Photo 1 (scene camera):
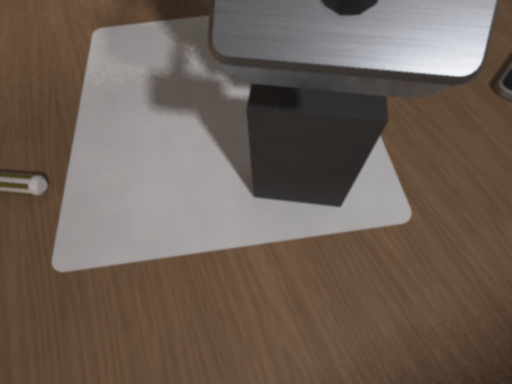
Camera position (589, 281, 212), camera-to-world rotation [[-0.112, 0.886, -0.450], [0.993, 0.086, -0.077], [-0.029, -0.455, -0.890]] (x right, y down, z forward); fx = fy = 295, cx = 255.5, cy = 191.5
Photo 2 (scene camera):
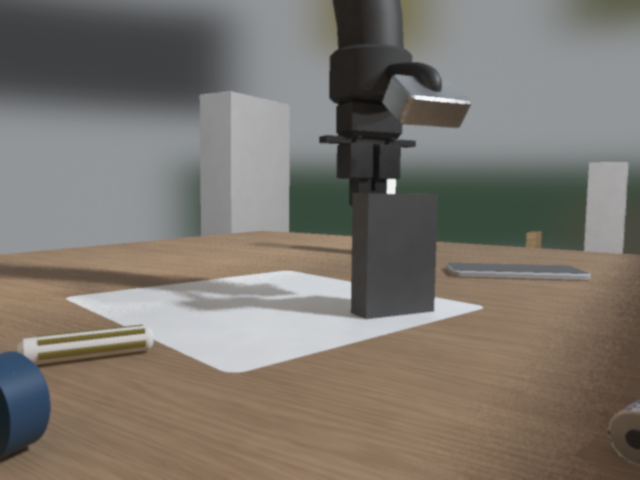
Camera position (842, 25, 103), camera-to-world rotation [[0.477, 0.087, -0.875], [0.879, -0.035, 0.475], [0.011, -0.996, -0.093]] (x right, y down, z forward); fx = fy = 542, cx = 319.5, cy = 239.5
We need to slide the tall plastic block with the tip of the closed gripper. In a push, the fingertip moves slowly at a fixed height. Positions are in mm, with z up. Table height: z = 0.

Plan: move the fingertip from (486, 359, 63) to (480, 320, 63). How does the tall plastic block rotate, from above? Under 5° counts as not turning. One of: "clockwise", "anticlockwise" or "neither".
neither
